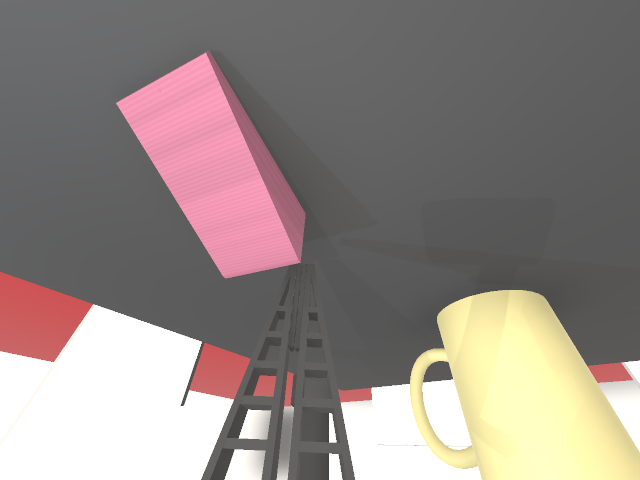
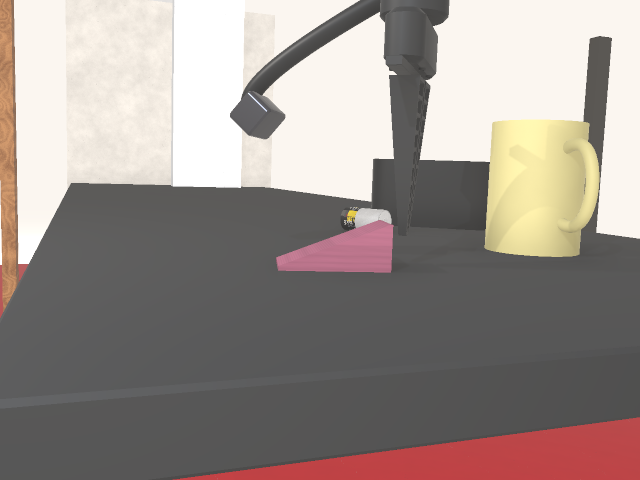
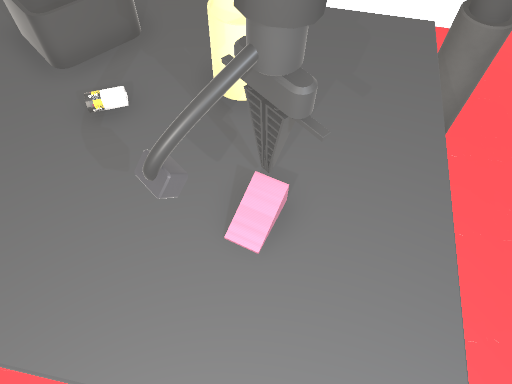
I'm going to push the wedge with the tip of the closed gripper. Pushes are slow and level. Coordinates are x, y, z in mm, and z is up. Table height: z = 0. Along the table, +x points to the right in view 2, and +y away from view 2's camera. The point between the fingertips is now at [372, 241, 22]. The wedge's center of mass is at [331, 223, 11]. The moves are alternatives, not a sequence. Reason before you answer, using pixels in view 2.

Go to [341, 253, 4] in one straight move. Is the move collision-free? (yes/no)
Path of the gripper's tip: [403, 235] to [357, 256]
Height above the table: 22 mm to 4 mm
After 12 mm, a finger hits the wedge at [383, 221].
Answer: no

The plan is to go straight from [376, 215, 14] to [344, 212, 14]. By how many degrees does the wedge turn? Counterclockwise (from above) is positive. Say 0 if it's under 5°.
Center of mass: [347, 251]
Path: [414, 250] to [367, 249]
Looking along the push, its line passes 13 mm left of the center of mass.
Pushing on the left turns it clockwise.
Answer: -23
